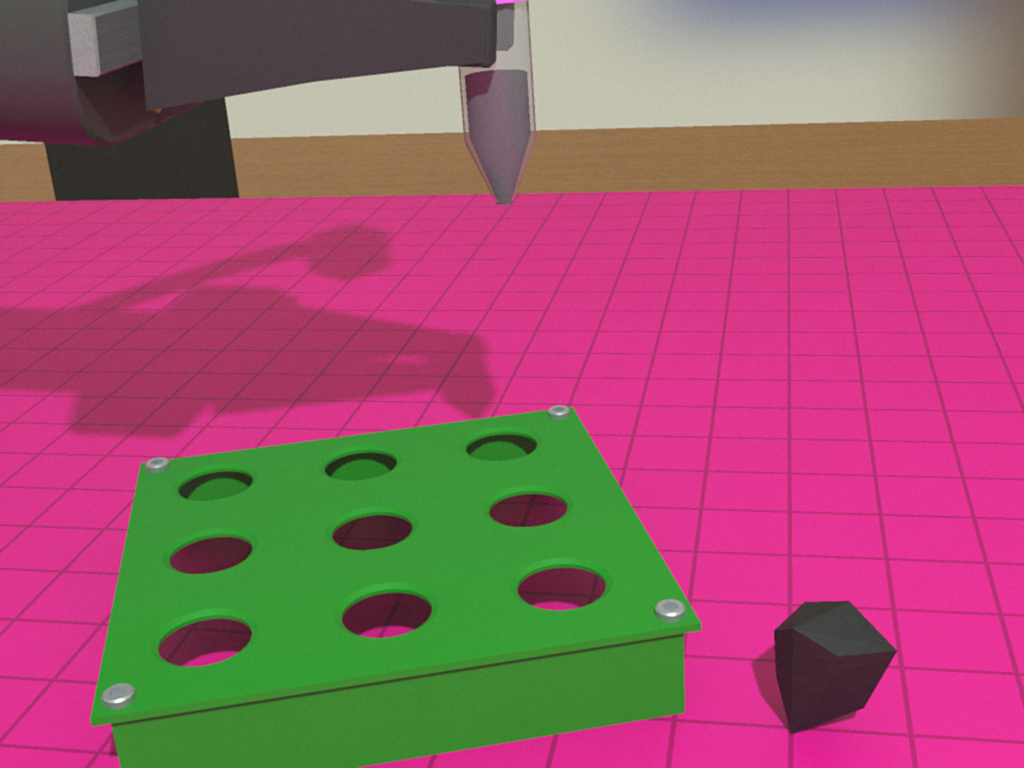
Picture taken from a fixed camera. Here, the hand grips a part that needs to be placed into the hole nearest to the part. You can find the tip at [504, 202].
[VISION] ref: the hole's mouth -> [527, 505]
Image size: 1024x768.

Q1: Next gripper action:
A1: Shift the part 1.5 mm to the near side. Then push it straight in.
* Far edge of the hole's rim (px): [526, 487]
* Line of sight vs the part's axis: 76°
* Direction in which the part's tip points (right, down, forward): [0.07, 0.93, 0.37]
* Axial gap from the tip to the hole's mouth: 82.3 mm
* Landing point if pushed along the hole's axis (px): [524, 503]
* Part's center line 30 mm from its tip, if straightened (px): [496, 78]
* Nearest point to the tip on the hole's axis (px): [507, 204]
